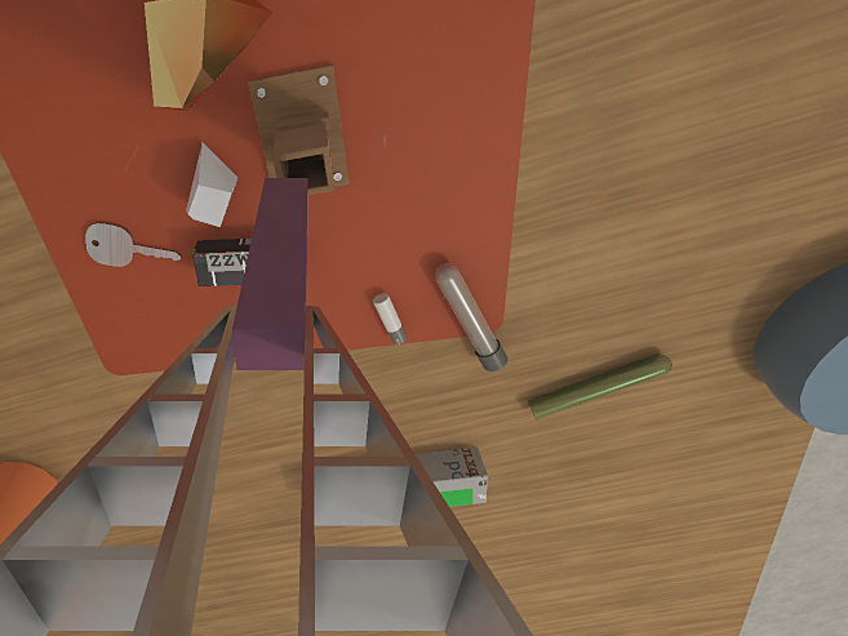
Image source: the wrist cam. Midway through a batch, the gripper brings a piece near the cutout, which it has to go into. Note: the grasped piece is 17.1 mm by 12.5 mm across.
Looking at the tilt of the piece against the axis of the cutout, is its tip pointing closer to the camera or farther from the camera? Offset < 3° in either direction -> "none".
none
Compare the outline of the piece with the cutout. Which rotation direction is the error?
Clockwise
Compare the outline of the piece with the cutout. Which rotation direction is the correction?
Counterclockwise
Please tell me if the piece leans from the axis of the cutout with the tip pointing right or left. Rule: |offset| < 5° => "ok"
ok
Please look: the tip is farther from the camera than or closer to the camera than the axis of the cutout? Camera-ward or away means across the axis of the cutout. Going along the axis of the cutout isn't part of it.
farther
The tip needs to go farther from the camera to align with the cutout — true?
no
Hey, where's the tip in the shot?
(286, 193)
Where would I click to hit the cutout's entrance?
(304, 173)
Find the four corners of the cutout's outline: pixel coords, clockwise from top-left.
(280, 161), (322, 154), (327, 185), (286, 192)
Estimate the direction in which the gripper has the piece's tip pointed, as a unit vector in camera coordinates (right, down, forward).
[0.00, -0.59, 0.81]
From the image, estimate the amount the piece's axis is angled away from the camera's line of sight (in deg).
21°
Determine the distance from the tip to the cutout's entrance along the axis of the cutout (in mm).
10 mm
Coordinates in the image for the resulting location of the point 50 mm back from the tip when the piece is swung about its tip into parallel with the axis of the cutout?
(281, 248)
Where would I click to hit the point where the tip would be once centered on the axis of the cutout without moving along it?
(304, 182)
